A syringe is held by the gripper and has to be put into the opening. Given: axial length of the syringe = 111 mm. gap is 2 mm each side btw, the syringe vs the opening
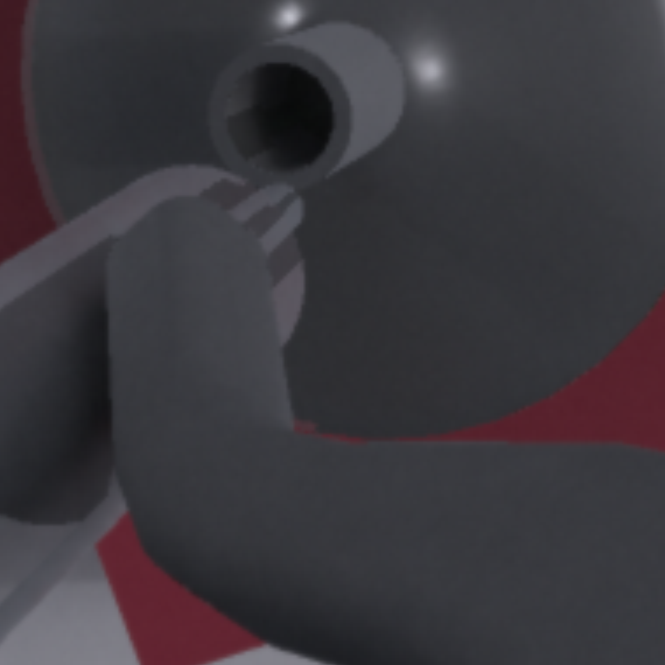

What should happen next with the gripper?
Move the syringe 4.3 mm left and 3.9 mm up in the image. Then slide it straight in.

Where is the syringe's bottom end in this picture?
[278, 208]

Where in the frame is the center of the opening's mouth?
[279, 117]

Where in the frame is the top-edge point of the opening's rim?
[279, 62]

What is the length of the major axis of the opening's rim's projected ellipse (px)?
112 px

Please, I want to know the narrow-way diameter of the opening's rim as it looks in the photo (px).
106 px

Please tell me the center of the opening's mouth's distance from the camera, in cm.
19.8 cm

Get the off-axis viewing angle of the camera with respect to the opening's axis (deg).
15 degrees

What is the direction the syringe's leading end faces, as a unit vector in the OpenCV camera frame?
[0.27, -0.03, 0.96]

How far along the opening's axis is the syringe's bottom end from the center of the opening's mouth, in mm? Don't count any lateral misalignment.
Hard to tell from nearly end-on: probably 12 to 33 mm. A look from the side would help.

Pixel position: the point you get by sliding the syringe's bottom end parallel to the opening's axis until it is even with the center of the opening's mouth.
[337, 172]

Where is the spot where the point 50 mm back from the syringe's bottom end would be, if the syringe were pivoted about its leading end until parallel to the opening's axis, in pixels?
[37, 355]
